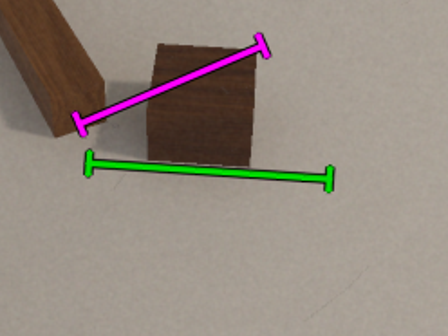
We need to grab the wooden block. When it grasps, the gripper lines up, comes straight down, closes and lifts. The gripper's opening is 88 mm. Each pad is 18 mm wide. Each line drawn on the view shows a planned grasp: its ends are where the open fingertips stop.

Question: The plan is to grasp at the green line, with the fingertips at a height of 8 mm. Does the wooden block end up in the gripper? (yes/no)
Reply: no
